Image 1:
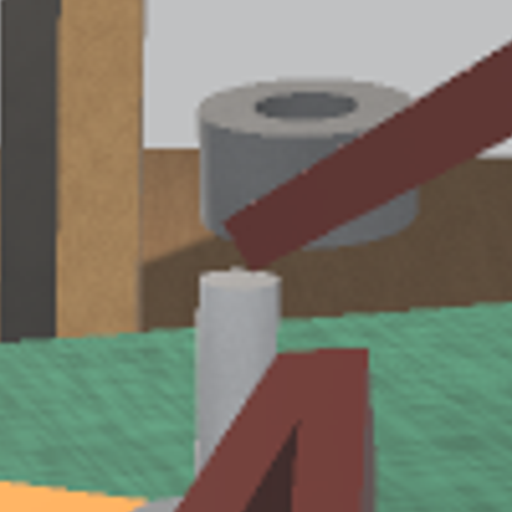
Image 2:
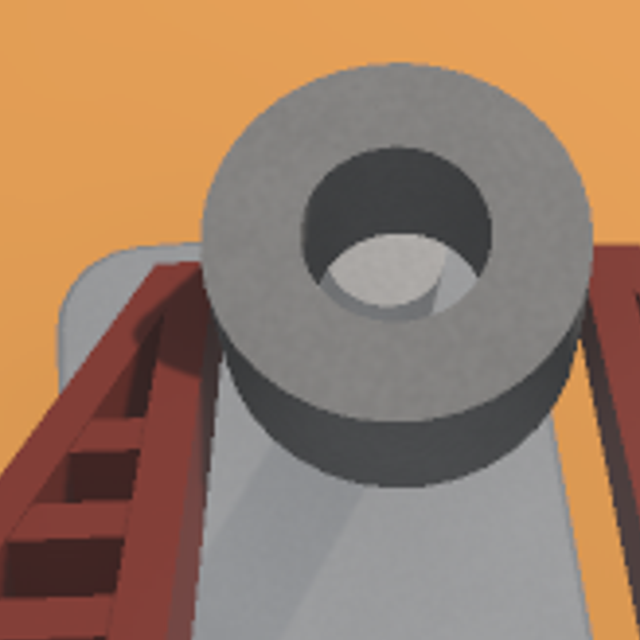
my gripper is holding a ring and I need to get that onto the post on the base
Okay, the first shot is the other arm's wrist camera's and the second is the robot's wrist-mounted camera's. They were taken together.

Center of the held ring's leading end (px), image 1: [309, 215]

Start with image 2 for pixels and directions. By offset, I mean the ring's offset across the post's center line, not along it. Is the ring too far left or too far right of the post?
right

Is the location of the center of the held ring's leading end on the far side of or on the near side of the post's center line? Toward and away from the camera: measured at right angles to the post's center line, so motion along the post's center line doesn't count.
Near side
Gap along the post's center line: 0.88 cm
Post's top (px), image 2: [385, 248]
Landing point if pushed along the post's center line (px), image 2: [390, 358]
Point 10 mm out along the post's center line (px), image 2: [395, 191]
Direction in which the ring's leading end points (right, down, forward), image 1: [0.01, 0.97, 0.22]
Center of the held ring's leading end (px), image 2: [399, 313]
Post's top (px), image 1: [238, 279]
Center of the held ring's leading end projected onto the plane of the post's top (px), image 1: [307, 288]

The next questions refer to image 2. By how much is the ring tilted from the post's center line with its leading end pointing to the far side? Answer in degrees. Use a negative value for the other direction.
1
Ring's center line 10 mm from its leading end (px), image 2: [397, 254]

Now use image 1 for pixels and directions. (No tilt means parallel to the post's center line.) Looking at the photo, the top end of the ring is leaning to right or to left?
left

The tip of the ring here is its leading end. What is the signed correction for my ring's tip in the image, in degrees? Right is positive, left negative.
-3°
